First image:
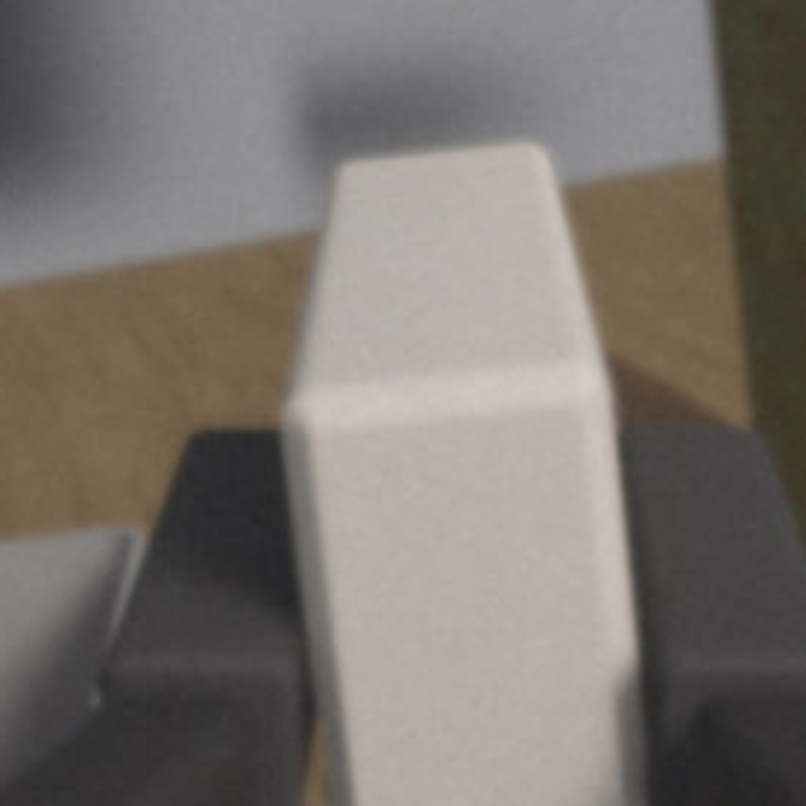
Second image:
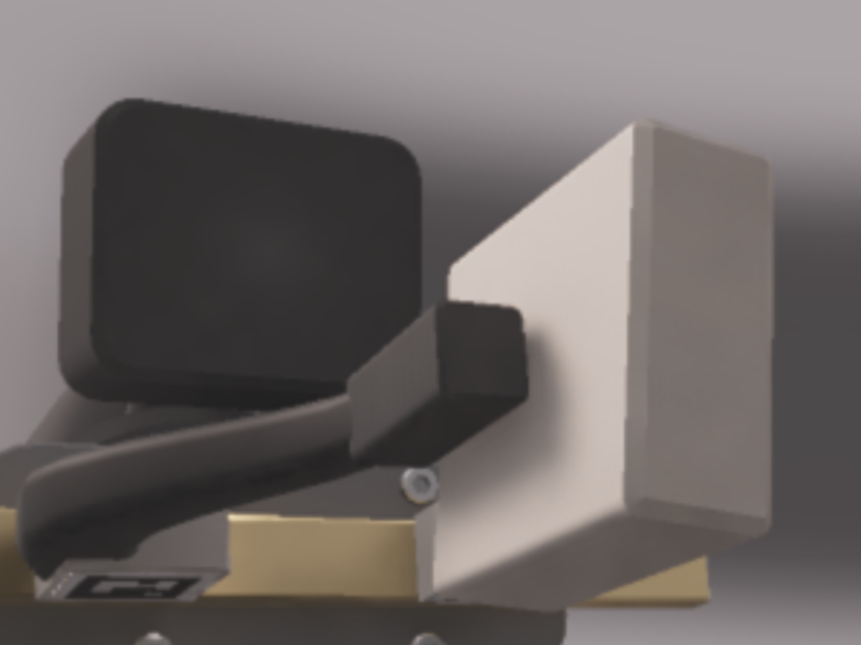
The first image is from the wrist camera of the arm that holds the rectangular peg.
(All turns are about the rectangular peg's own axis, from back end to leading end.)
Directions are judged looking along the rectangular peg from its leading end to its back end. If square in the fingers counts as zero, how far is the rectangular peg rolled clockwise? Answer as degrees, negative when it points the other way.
6
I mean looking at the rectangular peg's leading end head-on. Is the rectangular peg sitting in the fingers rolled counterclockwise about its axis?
no
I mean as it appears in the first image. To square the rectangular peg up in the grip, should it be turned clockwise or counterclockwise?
clockwise
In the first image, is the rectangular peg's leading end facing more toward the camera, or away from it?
away
